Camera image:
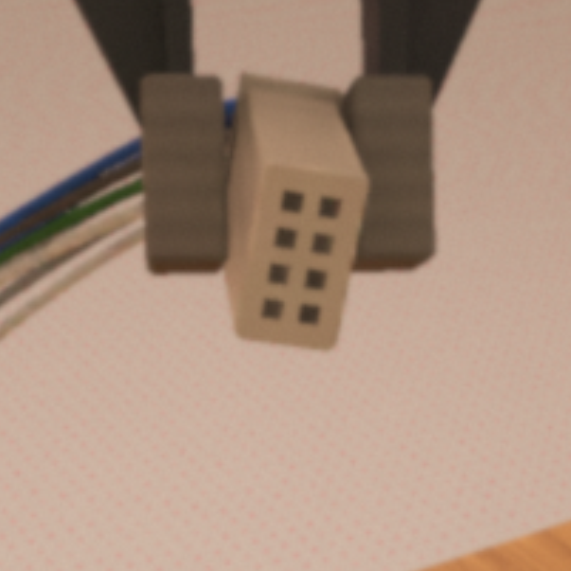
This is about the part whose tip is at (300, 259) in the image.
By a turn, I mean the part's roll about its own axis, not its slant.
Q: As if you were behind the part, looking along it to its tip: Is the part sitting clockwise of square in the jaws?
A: No
